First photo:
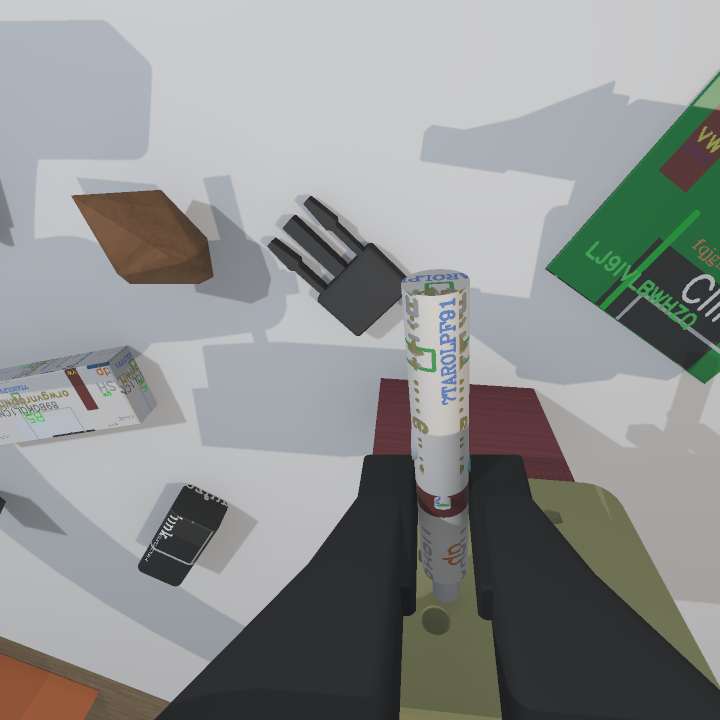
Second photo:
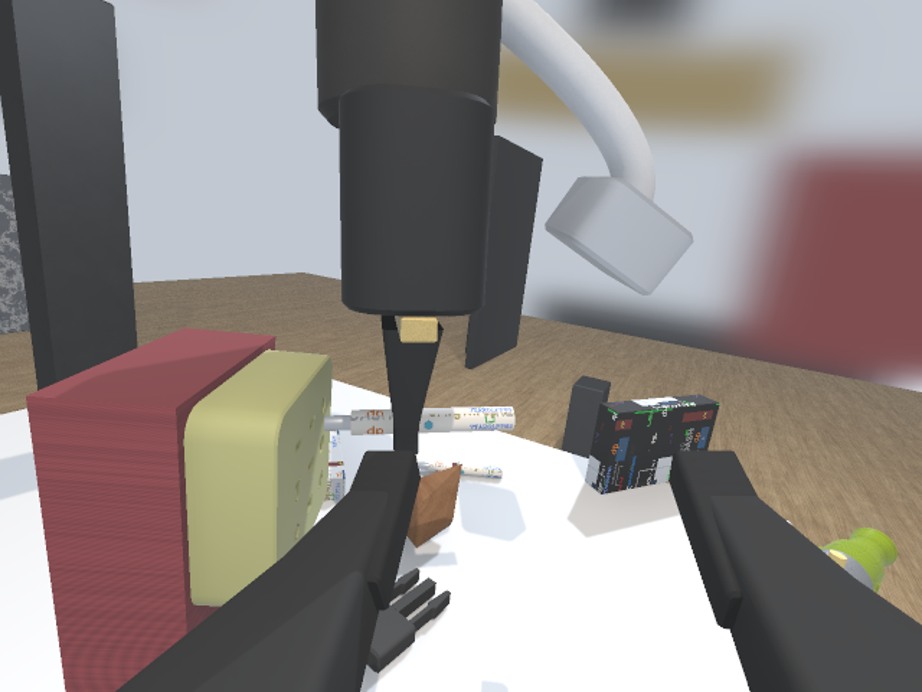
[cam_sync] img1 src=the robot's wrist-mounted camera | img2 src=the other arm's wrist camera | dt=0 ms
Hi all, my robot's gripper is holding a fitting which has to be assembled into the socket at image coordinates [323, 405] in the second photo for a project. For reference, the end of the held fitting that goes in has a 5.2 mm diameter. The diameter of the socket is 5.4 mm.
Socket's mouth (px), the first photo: [435, 620]
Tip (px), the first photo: [445, 590]
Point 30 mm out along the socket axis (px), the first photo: [454, 507]
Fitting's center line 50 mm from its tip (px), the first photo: [438, 388]
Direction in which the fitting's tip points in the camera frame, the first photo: [0.11, 0.85, 0.51]
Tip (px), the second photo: [324, 423]
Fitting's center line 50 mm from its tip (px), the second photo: [466, 419]
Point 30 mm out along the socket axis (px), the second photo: [409, 412]
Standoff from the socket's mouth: 1 mm
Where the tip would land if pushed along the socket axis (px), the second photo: [321, 423]
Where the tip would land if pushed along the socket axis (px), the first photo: [445, 594]
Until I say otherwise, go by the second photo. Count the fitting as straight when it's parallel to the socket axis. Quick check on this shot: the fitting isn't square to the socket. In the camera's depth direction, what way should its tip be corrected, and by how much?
Away from the camera, 6°
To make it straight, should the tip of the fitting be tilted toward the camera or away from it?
The tip should be tilted 6° away from the camera.
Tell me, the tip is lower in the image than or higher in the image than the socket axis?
Lower
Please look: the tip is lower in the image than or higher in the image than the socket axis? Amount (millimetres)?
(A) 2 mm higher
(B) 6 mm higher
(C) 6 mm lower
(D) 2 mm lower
C
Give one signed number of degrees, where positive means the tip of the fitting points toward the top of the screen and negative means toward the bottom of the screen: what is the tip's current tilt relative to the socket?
-6
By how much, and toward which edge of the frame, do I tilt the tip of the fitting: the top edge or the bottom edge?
6° toward the top edge
